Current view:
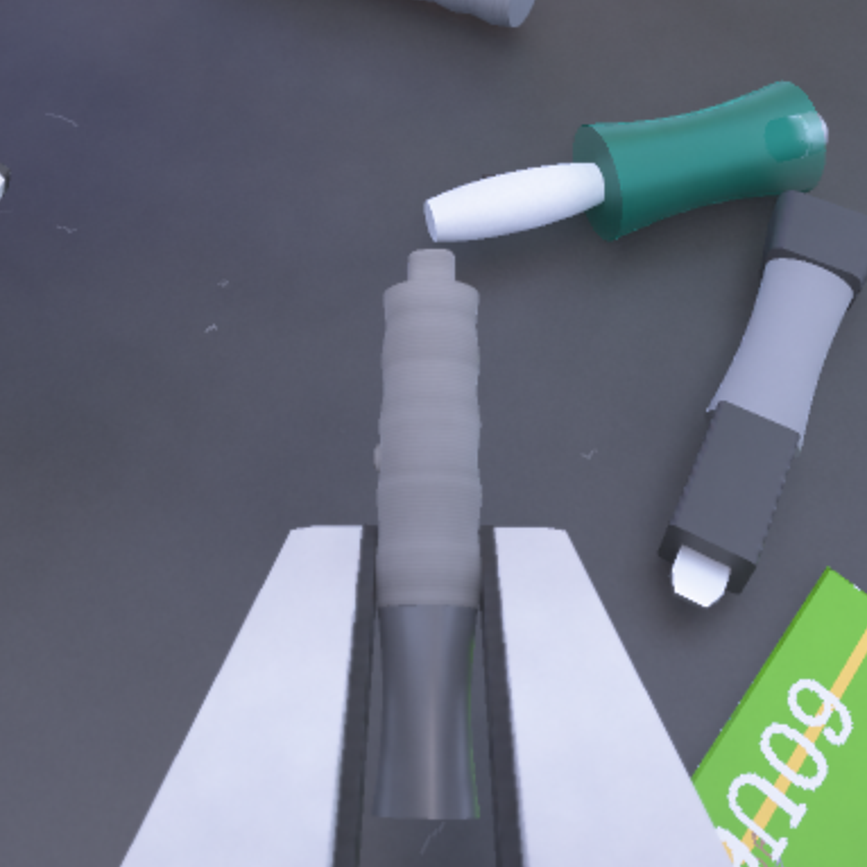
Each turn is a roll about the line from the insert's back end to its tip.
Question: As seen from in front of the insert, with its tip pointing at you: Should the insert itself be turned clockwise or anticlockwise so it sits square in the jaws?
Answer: anticlockwise
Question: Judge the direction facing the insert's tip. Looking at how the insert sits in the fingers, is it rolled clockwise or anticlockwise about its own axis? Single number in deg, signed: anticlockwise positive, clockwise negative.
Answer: -12
